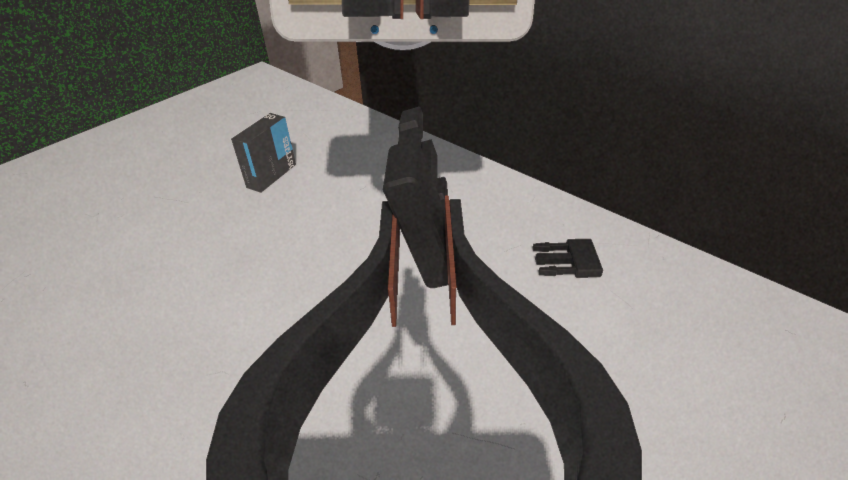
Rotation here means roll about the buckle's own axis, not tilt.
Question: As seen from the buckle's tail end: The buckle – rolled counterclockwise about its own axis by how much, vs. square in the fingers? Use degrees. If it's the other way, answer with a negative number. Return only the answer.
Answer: 17
